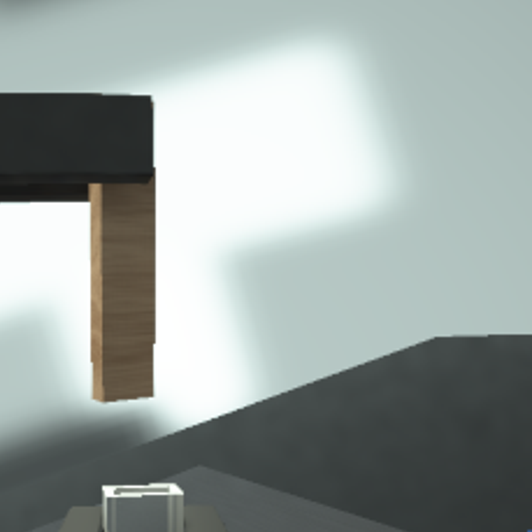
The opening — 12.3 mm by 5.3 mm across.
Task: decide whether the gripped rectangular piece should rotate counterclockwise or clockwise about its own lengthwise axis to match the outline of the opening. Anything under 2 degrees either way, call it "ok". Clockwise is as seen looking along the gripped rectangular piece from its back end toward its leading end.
Clockwise

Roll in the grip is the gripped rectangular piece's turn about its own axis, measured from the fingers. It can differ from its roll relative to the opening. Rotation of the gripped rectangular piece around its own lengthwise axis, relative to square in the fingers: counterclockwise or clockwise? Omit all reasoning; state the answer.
Counterclockwise

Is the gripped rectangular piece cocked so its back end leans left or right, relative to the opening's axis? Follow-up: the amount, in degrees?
1 degree right

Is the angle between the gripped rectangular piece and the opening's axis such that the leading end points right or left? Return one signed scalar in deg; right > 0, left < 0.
-1

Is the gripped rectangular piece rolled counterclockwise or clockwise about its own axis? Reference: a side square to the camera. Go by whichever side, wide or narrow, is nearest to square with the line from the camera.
Counterclockwise

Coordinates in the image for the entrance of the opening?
(142, 490)

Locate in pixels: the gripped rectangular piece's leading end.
(123, 397)

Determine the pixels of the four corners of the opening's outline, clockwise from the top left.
(111, 488), (168, 486), (173, 491), (114, 494)

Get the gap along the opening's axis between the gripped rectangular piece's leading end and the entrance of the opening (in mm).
19.7

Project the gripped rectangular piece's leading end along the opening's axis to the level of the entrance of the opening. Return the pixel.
(125, 491)
